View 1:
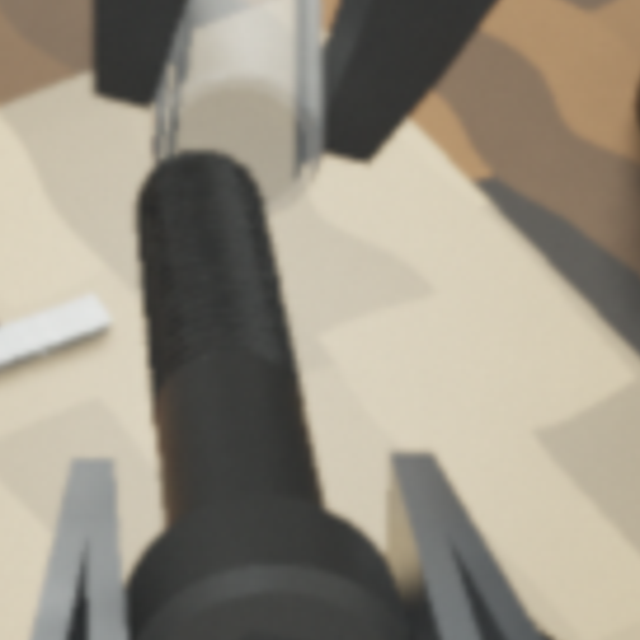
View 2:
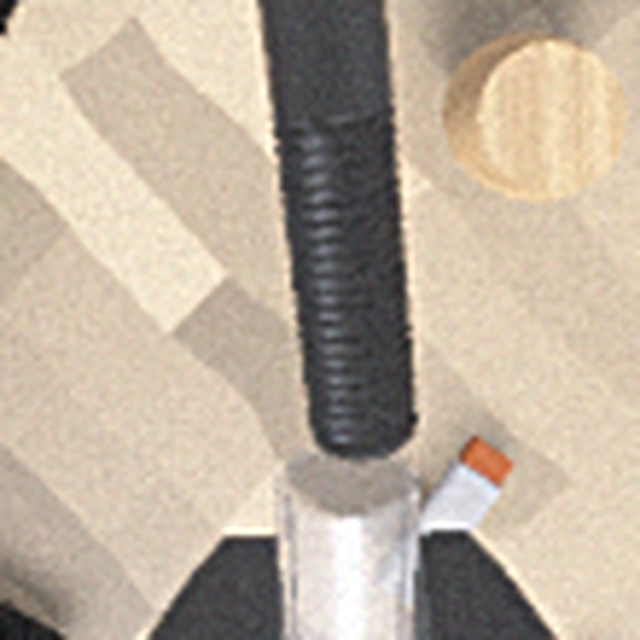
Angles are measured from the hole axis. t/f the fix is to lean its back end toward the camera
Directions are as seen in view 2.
false
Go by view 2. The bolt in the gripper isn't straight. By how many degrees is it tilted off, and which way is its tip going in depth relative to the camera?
6.2°, tip away from the camera
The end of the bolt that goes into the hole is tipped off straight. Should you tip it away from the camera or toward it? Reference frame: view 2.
toward
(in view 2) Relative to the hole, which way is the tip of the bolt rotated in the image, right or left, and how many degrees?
Right, 4.0 degrees
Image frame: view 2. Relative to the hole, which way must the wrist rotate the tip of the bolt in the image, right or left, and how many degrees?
Left, 4.0 degrees
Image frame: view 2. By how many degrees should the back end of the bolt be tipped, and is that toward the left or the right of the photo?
4.0°, toward the right.
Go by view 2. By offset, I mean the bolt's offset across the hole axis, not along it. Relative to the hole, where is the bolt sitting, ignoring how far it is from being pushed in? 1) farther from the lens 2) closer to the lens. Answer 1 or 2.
1
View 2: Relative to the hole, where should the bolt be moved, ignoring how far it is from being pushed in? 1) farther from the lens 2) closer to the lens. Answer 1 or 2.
2
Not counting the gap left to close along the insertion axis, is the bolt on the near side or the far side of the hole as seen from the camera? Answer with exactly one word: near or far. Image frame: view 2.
far
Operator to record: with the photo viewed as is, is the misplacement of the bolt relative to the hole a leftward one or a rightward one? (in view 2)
Rightward
